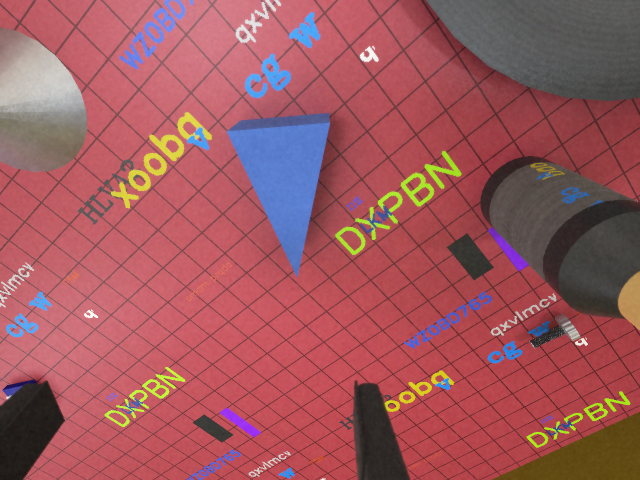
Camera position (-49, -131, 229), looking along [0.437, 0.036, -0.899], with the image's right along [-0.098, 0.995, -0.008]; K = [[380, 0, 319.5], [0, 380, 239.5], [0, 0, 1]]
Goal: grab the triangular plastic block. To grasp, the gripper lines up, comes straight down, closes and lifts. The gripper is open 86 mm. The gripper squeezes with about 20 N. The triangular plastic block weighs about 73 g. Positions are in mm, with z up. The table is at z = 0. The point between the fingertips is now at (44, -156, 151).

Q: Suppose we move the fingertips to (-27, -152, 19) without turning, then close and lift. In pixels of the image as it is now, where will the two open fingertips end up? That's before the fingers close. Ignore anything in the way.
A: (197, 98) and (362, 96)

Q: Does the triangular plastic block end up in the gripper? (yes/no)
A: no

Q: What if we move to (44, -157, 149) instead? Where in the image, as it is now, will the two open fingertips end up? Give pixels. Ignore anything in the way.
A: (59, 395) and (351, 395)

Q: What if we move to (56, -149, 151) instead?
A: (90, 430) and (373, 430)

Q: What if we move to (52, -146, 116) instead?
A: (145, 343) and (369, 342)

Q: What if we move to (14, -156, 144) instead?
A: (52, 301) and (366, 300)

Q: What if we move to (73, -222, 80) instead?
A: (22, 312) and (199, 312)

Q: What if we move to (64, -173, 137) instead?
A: (45, 403) and (293, 403)
